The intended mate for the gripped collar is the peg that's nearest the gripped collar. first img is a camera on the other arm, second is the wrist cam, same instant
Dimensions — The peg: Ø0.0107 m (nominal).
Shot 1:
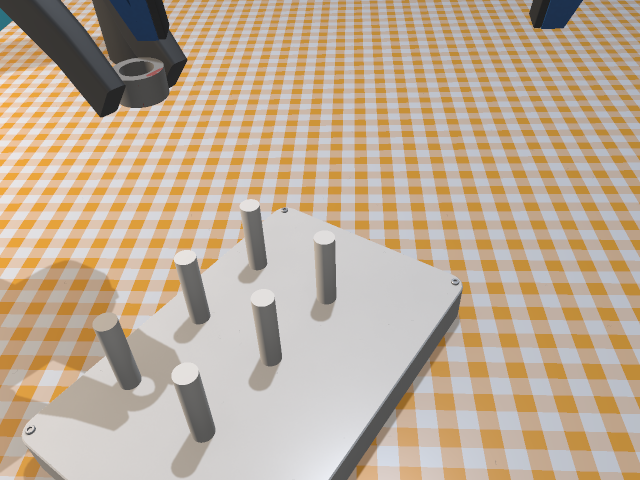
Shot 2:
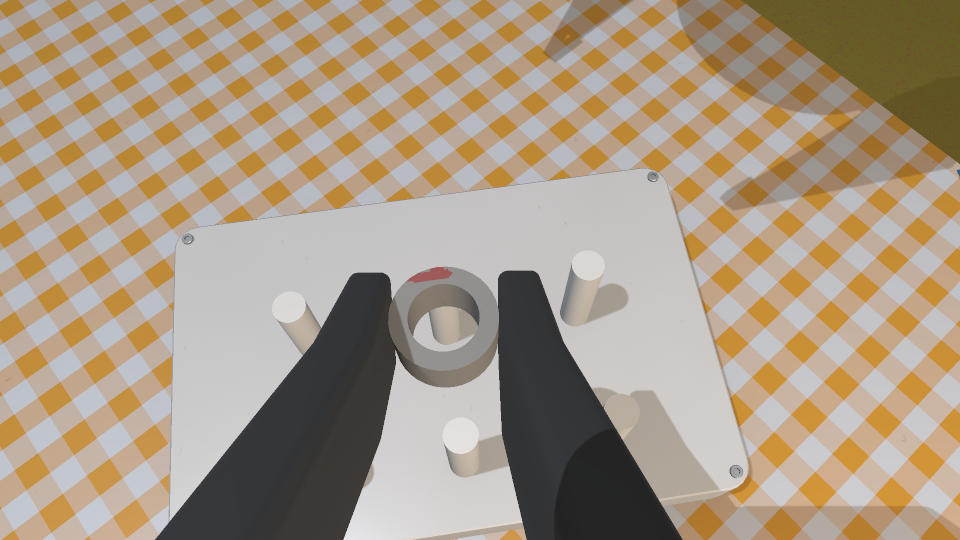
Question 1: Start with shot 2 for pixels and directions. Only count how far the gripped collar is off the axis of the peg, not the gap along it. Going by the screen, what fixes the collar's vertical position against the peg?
Bring it lower
